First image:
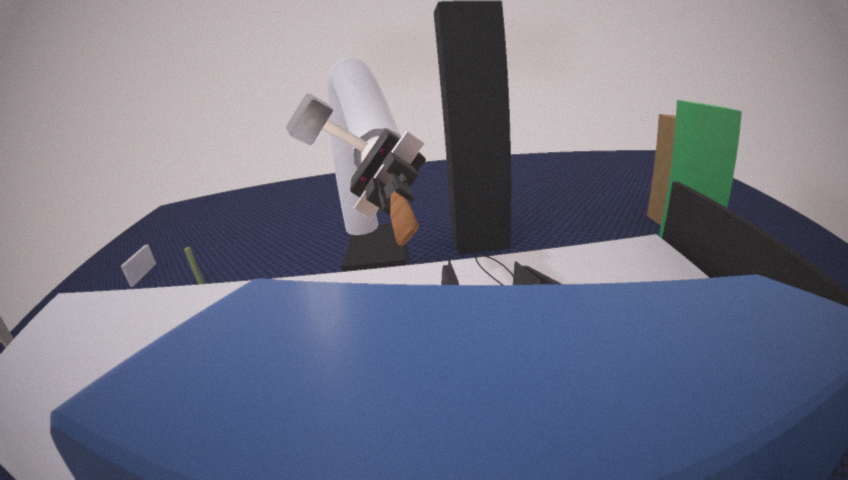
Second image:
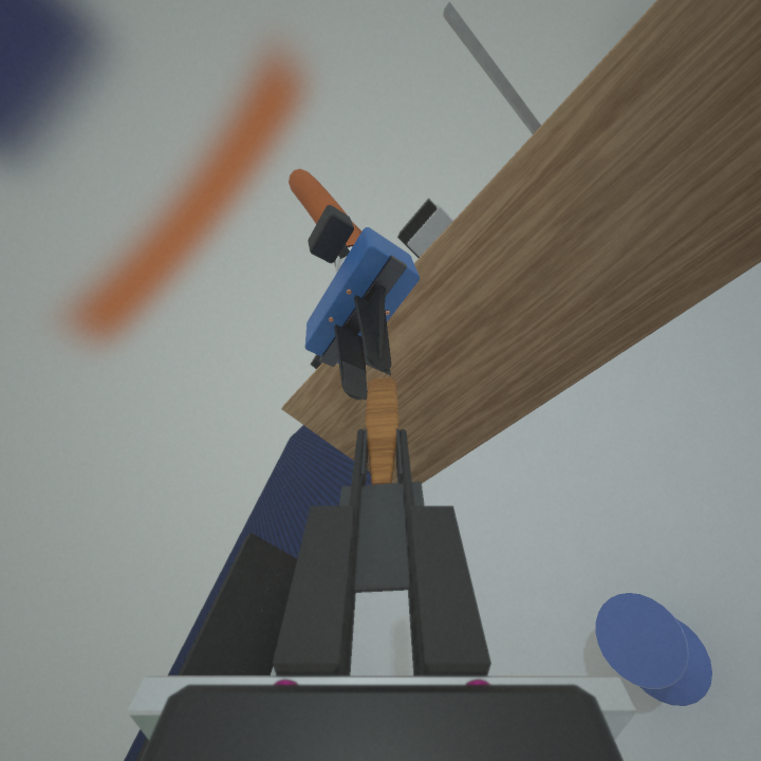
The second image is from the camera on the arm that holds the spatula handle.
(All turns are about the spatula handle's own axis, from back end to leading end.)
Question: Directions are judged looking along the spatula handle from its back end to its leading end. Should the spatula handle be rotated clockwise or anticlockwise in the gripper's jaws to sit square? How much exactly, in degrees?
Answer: Clockwise, 5.1°
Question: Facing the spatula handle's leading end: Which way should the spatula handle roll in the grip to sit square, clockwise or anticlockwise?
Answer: Anticlockwise
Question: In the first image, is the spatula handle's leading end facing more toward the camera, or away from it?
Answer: Toward
